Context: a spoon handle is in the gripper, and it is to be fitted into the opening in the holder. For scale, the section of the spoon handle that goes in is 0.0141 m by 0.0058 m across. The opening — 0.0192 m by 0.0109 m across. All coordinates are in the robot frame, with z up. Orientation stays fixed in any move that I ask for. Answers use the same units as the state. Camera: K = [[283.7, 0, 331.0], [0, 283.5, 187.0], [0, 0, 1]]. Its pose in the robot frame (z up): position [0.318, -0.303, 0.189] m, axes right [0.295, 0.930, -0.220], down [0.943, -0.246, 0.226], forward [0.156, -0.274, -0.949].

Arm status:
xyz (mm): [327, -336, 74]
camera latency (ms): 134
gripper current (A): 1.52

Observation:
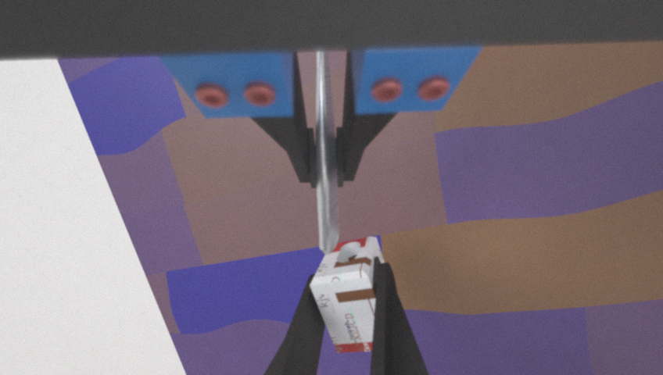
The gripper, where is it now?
[327, -336, 74]

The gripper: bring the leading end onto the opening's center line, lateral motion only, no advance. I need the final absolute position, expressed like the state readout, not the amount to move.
[326, -331, 64]
